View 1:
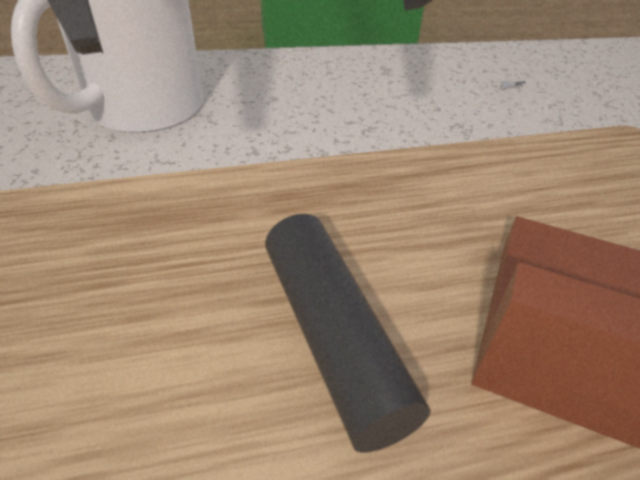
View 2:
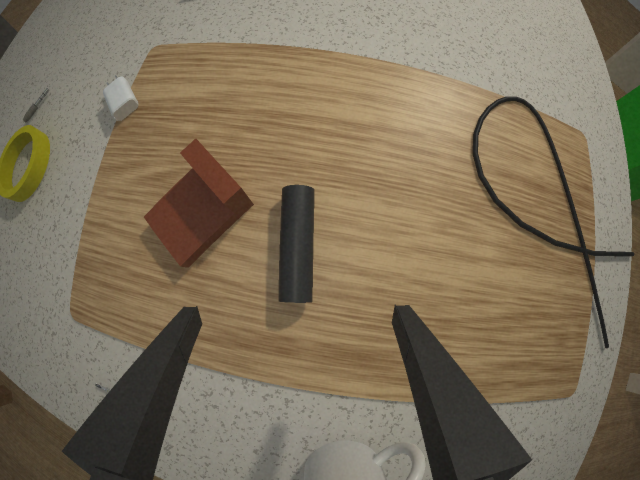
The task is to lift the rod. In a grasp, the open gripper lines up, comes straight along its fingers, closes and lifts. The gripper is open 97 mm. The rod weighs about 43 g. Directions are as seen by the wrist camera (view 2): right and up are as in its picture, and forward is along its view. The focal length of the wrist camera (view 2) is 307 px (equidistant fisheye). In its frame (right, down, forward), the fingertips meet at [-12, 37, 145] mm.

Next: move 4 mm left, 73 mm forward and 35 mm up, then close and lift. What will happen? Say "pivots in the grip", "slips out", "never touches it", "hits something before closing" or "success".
never touches it

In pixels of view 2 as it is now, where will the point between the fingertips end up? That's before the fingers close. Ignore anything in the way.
[296, 242]

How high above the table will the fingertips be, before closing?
34 mm
